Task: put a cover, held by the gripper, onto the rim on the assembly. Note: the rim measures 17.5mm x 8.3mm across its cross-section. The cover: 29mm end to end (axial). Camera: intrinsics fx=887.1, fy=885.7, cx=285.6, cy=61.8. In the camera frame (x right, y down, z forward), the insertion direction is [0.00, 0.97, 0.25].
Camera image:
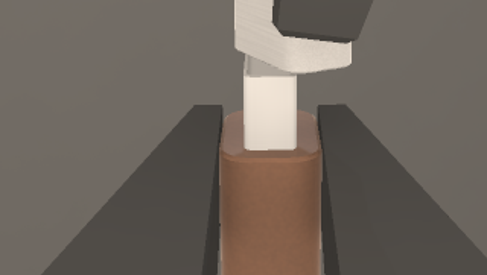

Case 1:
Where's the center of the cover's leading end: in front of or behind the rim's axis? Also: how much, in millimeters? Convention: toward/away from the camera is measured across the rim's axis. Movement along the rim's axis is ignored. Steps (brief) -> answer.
Leading end at (291, 55), rim at (270, 62)
Gap along the axis ≈ 0.9 mm
Pushed straight on, it lands at (291, 61)
Its miss has a component of 1.4 px away from the viewer
Scale that way ≈ 1.55 px/mm
Offset = 1.4 / 1.55 = 0.9 mm
Answer: Behind, 0.9 mm
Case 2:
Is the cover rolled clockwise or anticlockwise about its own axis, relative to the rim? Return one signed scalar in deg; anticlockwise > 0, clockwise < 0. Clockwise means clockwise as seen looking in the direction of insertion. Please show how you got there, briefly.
Across its leading end, its midline runs from (258, 60) to (322, 51)
Matched to the rim, that would run from (253, 56) to (328, 55)
So it's rolled about 29° anticlockwise
Answer: 29
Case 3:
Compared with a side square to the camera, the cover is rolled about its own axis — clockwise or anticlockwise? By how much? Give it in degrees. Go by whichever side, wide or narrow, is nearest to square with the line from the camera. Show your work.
Across its leading end, its midline runs from (258, 60) to (322, 51)
Square to the camera, that would run from (253, 55) to (328, 56)
So it's rolled about 30° anticlockwise
Answer: Anticlockwise, 30 degrees
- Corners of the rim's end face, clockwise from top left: (245, 49), (293, 49), (297, 76), (243, 77)
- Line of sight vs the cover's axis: 76 degrees
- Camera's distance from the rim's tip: 14.5 cm
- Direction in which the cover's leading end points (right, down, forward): [0.00, 0.97, 0.25]
